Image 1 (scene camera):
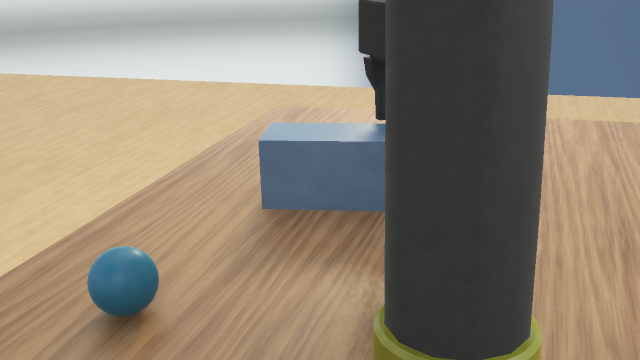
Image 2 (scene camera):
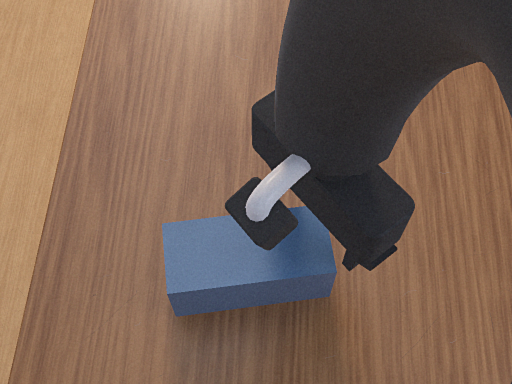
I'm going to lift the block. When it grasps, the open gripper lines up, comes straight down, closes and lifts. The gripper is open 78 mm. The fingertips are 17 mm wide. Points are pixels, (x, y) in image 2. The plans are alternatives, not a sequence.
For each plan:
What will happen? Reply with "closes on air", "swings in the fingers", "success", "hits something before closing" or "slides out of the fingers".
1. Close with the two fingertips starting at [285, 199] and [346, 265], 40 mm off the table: slides out of the fingers
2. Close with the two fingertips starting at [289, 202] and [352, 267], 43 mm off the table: slides out of the fingers
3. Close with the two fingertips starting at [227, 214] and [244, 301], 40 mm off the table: success
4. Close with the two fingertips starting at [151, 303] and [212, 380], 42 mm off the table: closes on air
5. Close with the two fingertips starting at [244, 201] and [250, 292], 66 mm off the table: closes on air
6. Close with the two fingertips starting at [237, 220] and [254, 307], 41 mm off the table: success
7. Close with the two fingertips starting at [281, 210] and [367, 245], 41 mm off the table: slides out of the fingers
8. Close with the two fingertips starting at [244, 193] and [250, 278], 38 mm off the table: hits something before closing
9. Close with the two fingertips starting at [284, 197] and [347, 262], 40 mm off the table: slides out of the fingers
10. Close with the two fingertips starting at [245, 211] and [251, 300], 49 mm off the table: success
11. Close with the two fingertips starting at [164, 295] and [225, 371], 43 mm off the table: hits something before closing
